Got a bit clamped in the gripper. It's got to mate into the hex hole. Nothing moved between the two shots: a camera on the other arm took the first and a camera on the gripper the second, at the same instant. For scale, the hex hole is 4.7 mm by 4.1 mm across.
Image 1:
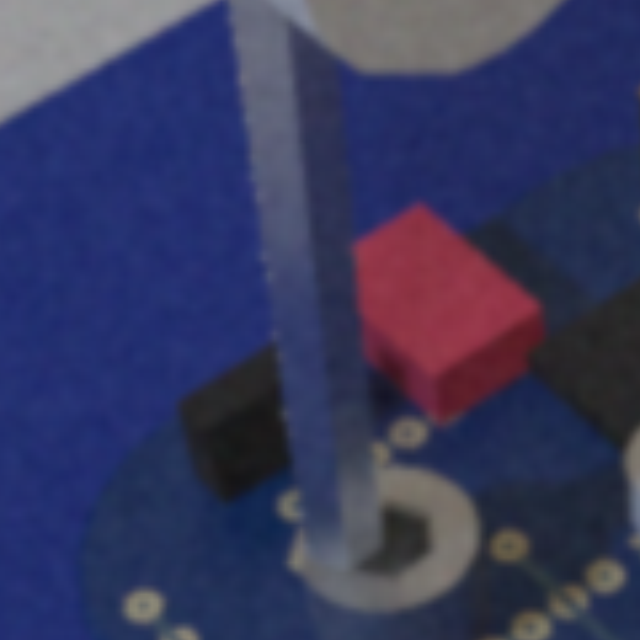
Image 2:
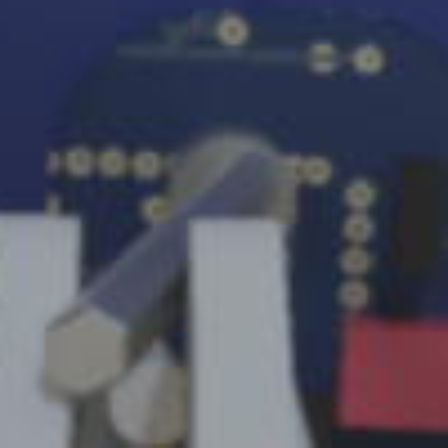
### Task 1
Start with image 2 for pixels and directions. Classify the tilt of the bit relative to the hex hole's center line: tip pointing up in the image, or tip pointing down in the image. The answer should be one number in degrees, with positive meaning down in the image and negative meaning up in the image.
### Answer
1

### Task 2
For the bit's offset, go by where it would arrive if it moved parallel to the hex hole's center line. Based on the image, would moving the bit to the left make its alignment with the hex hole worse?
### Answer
No

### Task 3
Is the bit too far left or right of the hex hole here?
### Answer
right

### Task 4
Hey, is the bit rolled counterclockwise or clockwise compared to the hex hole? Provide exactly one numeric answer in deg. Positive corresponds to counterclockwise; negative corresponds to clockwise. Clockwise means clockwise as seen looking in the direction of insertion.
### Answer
1

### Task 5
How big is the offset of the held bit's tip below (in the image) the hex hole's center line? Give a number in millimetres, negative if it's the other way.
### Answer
-1.8

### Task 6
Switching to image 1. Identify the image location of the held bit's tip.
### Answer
(342, 537)

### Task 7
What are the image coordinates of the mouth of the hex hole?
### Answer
(387, 537)

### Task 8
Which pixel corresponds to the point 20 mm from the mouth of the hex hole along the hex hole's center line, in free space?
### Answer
(330, 265)

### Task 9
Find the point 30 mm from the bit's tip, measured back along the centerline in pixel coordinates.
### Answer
(300, 172)

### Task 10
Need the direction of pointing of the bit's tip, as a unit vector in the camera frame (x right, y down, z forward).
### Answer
[-0.02, 0.53, 0.85]

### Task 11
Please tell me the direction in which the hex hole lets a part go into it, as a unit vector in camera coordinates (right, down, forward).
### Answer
[0.07, 0.64, 0.77]

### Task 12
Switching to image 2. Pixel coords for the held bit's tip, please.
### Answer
(251, 177)

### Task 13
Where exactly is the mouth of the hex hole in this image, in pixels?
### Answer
(232, 201)

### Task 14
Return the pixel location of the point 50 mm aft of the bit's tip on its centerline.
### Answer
(138, 296)

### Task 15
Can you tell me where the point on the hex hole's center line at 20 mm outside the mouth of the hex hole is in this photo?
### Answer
(243, 250)

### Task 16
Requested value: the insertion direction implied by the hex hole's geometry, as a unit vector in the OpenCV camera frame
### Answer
[0.04, -0.22, 0.97]

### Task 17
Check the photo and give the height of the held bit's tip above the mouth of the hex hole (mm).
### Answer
0.4 mm

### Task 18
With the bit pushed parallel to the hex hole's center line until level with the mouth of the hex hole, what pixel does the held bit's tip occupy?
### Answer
(251, 176)

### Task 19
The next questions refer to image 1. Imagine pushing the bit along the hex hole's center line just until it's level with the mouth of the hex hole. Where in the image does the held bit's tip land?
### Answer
(343, 542)
